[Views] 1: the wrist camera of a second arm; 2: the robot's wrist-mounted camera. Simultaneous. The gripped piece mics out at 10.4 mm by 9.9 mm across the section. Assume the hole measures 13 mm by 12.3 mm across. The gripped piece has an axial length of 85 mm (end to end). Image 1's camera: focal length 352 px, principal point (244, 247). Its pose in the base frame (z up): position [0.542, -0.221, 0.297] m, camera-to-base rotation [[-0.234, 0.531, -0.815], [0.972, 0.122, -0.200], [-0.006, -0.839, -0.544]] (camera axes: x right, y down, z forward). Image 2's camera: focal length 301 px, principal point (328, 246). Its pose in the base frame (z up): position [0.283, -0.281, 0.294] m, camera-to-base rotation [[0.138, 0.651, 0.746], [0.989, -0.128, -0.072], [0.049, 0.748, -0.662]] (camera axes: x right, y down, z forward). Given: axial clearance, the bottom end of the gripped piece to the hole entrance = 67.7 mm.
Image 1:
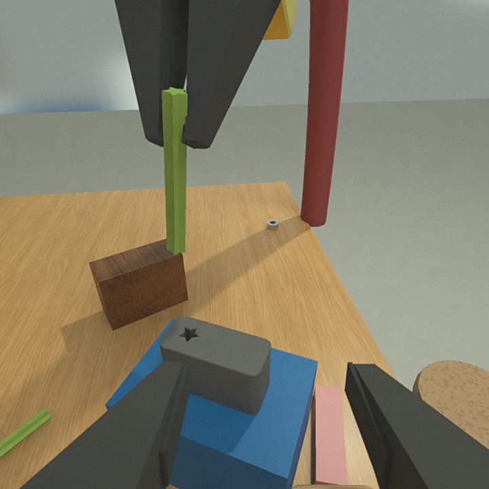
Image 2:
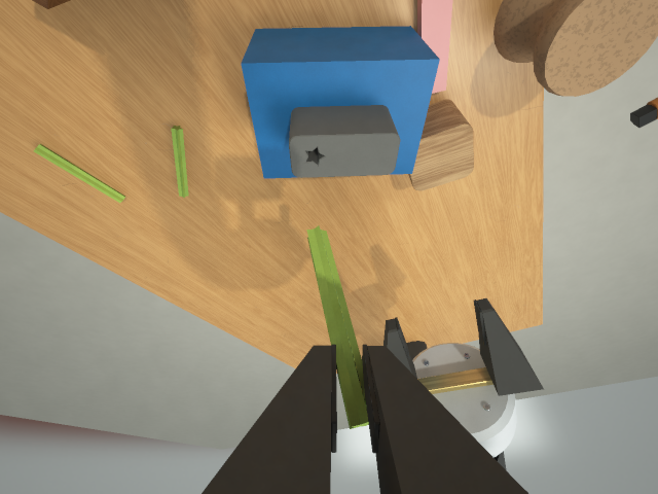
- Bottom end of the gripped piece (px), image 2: (315, 232)
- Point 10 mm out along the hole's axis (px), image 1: (187, 322)
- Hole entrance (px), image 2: (314, 156)
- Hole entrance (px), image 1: (189, 333)
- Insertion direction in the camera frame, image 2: [-0.05, -0.75, 0.66]
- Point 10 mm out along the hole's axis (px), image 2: (314, 165)
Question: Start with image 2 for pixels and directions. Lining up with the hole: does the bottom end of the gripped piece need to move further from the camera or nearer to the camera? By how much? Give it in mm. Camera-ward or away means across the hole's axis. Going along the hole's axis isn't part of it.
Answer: 1 mm nearer
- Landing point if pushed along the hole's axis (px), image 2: (313, 157)
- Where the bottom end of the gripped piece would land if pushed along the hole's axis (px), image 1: (188, 334)
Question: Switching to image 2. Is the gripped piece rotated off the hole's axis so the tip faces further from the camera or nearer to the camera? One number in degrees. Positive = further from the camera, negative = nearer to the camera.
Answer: -4
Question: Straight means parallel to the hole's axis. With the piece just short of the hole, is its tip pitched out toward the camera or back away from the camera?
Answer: Out toward the camera
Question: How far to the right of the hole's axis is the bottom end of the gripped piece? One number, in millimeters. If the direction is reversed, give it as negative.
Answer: 0
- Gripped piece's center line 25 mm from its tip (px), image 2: (326, 274)
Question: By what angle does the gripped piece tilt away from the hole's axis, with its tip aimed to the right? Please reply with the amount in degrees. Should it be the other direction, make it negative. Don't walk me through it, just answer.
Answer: -9
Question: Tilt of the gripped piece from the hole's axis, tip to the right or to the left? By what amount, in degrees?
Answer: 9° left
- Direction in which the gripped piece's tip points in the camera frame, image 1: [-0.12, 0.76, 0.64]
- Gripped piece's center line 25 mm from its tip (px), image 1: (176, 212)
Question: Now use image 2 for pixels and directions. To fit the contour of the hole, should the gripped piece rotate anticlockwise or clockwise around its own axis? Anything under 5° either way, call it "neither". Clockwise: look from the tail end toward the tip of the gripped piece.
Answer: neither
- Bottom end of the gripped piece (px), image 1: (176, 249)
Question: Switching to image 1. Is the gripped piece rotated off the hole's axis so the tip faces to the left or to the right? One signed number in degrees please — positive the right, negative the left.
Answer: -5
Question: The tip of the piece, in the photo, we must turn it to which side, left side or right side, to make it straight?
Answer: right
